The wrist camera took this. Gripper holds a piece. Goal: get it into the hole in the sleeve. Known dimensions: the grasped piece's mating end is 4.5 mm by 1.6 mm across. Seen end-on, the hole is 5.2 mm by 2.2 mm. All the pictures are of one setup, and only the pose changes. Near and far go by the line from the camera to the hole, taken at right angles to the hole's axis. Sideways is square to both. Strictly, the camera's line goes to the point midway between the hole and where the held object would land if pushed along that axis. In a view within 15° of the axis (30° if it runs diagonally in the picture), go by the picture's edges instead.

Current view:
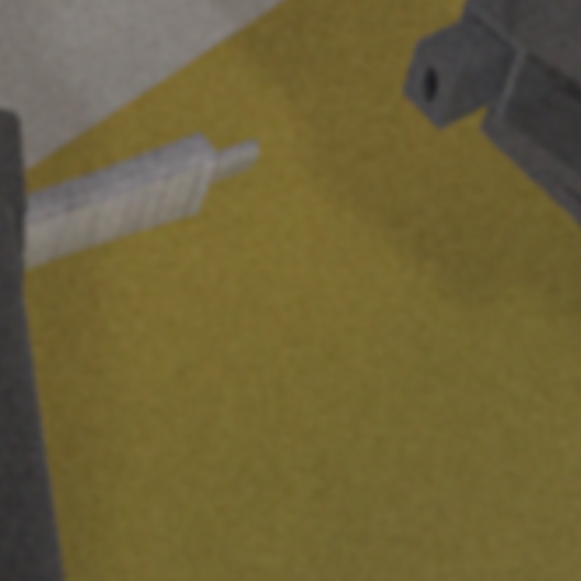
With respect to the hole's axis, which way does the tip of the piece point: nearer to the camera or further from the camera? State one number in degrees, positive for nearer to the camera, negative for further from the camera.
-9
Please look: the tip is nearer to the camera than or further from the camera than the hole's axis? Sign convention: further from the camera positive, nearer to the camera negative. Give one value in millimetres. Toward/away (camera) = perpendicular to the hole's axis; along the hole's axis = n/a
7

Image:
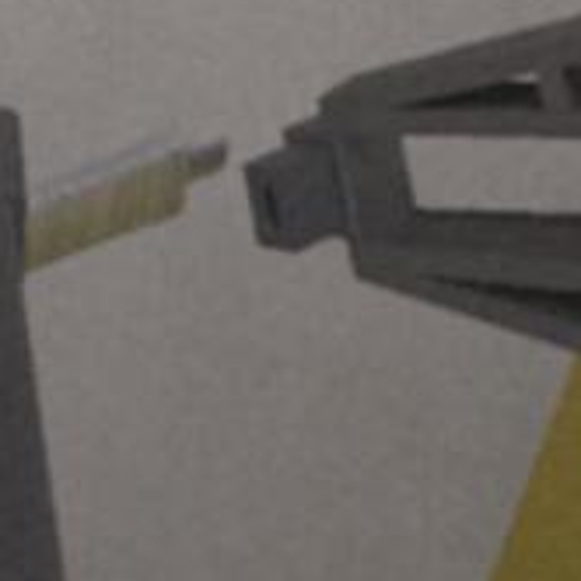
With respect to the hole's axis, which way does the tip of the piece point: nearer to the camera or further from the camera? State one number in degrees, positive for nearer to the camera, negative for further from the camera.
0
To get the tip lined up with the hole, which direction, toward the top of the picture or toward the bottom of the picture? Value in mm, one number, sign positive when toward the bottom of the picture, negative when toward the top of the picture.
7
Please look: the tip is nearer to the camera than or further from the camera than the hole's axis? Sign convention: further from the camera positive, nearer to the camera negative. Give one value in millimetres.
1

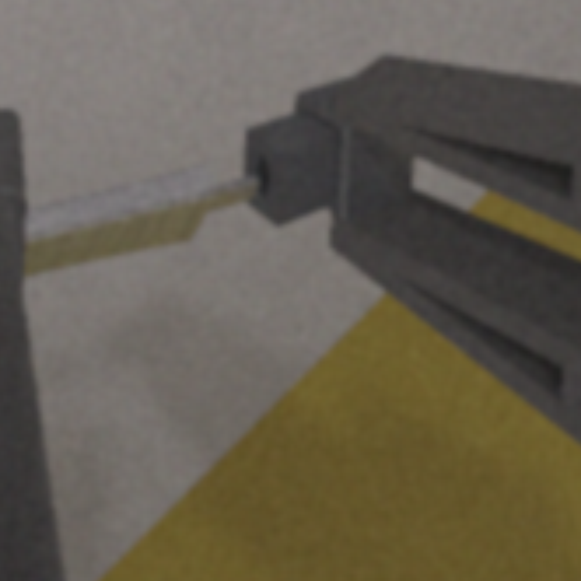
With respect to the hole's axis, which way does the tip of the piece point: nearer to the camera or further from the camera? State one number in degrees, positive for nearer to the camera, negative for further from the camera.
-3
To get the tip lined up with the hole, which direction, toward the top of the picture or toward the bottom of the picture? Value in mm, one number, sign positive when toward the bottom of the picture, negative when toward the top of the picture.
-1
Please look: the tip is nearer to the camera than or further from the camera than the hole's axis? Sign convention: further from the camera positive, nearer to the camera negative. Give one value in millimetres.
-1

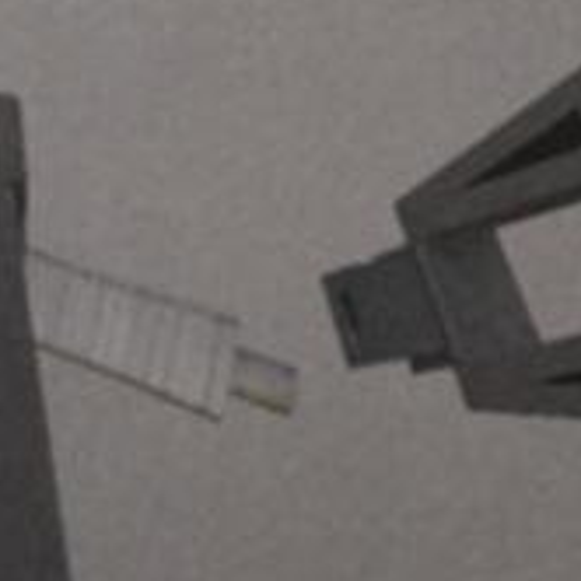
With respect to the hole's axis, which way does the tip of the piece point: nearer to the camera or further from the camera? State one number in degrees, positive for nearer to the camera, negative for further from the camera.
1
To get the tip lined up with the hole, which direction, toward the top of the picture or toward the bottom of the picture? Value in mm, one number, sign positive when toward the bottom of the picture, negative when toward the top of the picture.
-6
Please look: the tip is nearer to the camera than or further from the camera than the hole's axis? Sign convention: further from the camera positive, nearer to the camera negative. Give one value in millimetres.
-1

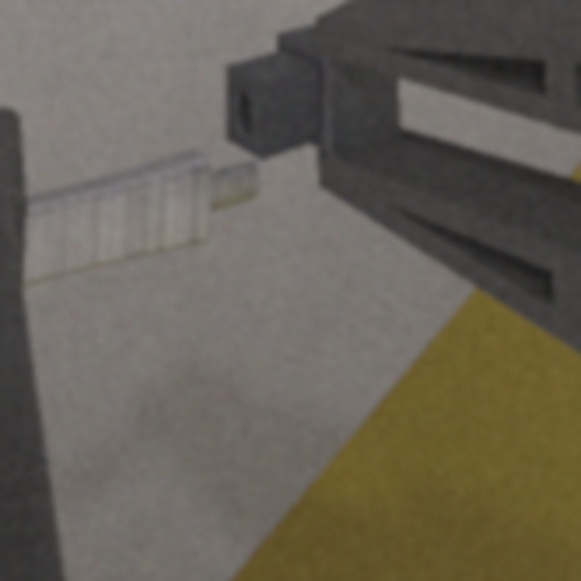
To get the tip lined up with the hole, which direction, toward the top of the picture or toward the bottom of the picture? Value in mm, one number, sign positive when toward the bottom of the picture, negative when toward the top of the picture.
-7

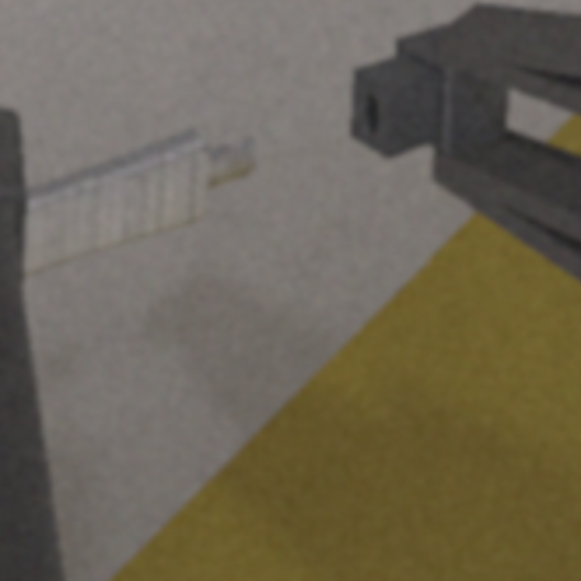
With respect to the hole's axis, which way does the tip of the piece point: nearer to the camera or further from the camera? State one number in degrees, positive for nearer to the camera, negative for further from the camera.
0
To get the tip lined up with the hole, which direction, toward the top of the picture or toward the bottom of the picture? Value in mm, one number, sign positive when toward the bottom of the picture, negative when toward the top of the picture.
0
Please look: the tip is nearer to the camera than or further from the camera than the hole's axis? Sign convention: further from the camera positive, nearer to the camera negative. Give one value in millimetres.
0

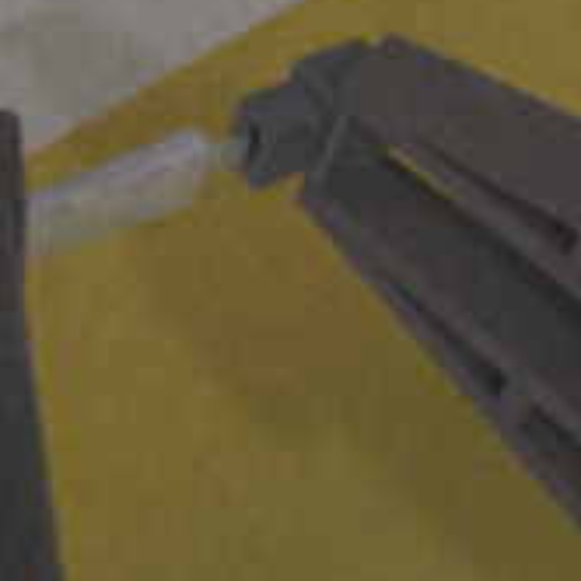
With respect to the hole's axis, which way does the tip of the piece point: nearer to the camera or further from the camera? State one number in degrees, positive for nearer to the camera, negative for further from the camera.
0
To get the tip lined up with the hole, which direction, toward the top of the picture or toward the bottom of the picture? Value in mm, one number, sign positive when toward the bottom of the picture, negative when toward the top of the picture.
0
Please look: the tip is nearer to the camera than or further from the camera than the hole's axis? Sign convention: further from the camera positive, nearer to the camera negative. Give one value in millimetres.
0
